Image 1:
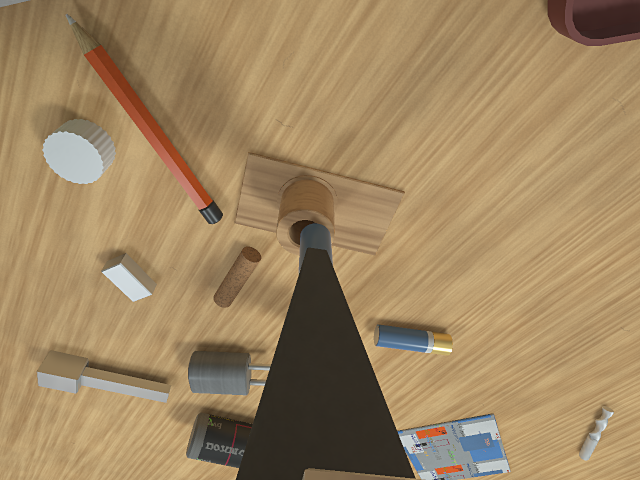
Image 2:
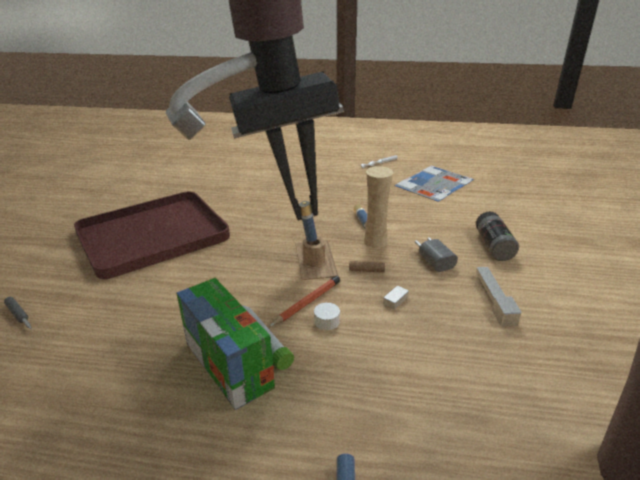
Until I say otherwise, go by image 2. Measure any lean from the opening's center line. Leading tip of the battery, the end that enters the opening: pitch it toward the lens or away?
Toward the lens
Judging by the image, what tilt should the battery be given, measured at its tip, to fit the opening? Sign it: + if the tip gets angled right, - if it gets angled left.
-9°
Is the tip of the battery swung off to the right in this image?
Yes.
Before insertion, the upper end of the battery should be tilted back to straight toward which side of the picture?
Right
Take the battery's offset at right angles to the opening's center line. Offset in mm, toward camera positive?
-4.3 mm
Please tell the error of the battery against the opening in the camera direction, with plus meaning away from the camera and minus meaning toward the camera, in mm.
+4.3 mm
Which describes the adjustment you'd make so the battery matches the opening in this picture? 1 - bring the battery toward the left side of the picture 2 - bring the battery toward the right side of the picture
2
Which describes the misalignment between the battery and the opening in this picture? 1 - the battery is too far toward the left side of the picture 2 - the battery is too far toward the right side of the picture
1
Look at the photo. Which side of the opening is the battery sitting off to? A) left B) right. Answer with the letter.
A
